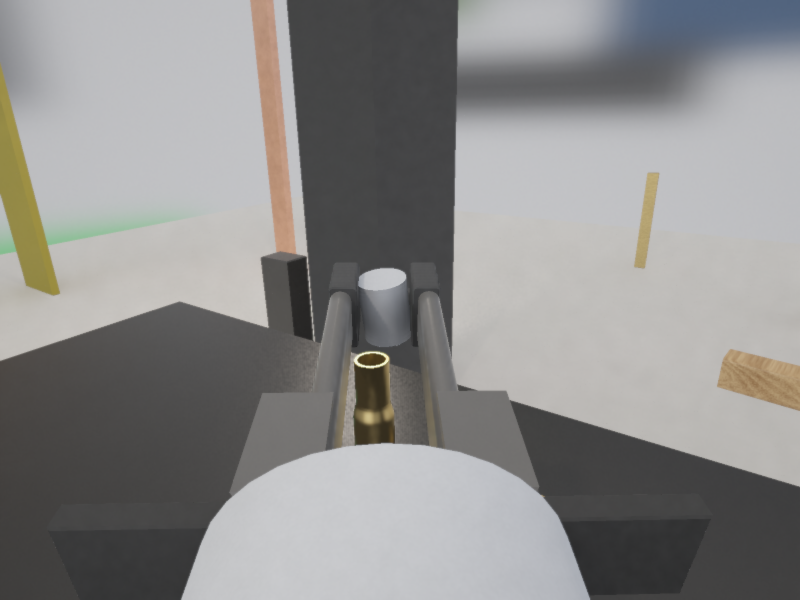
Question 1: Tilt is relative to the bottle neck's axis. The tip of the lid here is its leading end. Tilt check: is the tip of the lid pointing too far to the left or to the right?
right
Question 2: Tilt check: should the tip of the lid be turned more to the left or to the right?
left
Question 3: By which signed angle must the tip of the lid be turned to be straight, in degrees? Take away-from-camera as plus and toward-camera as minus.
-8°
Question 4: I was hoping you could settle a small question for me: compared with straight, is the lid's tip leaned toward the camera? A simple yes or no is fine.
No
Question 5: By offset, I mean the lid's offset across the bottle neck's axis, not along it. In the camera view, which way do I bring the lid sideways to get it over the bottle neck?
To the left
